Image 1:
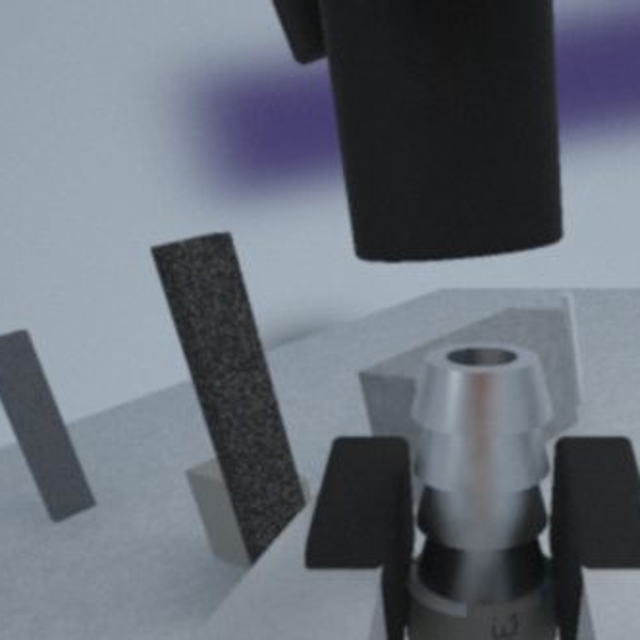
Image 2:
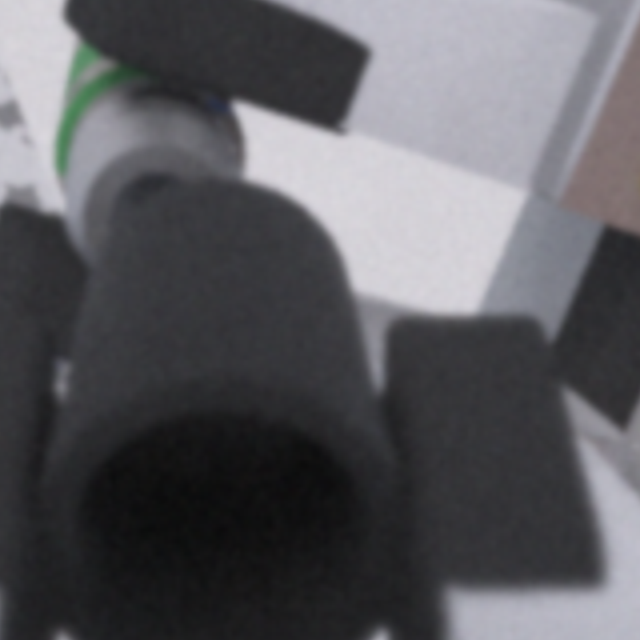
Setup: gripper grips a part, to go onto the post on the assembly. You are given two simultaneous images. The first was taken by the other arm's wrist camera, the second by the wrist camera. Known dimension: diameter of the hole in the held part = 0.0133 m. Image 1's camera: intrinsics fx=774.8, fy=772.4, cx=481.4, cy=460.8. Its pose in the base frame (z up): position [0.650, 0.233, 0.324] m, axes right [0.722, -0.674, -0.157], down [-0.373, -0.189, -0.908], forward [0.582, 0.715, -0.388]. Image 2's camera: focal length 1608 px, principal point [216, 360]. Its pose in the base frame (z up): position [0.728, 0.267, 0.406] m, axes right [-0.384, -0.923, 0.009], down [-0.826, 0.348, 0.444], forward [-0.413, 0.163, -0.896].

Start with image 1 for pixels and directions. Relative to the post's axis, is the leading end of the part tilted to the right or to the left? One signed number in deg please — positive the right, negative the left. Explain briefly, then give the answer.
Leading end at [459, 248]
10 mm back along its center line: [446, 109]
If it were straight, that would be at [457, 108]
The difference has a component of 11.4 px to the left
At about 13.6 px/mm, that's 11.4 / 13.6 = 0.8 mm
Its back end leans asin(0.8 / 10) = 5° that way, so its leading end points to the right
So: 5
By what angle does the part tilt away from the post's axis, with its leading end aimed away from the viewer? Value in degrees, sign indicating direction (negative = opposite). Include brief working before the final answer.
If it were straight, the part would be seen about 83° from end-on
It's seen about 85° from end-on
Its back end leans 85 - 83 = 2° away from the viewer, so its leading end points toward the viewer
So: -2
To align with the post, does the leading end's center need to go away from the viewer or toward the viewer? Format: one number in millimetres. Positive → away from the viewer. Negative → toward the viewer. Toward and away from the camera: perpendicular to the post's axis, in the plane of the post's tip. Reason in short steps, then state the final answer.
Image 1: leading end at [459, 248], post at [481, 356]
Image 2: leading end at [219, 304], post at [157, 219]
Let g be the gap along the axis, d the offset away from image 1's camera, and s the offset to the right in image 1
s ≈ -1.8 mm
In image 1 it looks 8.4 mm out along the axis: 0.97 g + 0.26 d = 8.4
In image 2 it looks 3.1 mm across the axis (right is positive): -0.9 d + 0.43 s = 3.1
Solving: g = 9.8 mm, d = -4.3 mm
So: 4.3
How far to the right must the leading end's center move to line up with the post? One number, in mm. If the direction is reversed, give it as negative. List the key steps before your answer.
Leading end at [459, 248], post at [481, 356]
Gap along the axis ≈ 9.9 mm
Pushed straight on, it lands at [460, 370]
Its miss has a component of 21.2 px to the left
Scale that way ≈ 11.64 px/mm
Offset = 21.2 / 11.64 = 1.8 mm
So: 1.8
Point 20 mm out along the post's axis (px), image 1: [481, 109]
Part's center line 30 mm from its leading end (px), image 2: [221, 534]
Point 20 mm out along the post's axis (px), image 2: [167, 300]
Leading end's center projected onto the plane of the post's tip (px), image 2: [210, 264]
